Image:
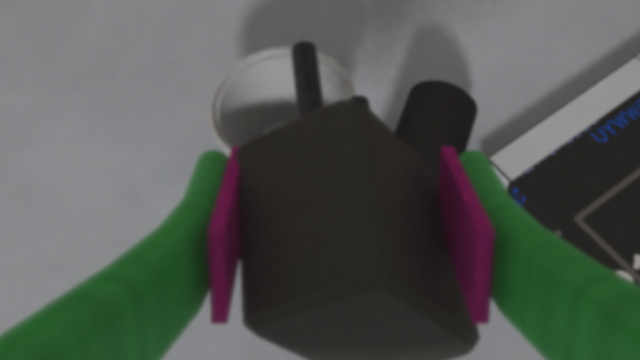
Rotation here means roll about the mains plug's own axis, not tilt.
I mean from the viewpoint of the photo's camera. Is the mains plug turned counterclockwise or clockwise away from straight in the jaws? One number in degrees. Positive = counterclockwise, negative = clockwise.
31
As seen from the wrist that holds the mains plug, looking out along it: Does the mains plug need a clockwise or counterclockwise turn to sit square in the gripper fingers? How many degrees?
Clockwise, 31°
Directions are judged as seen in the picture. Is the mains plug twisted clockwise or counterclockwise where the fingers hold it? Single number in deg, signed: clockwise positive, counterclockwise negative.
-31
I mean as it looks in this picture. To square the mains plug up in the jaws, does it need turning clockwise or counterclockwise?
Clockwise
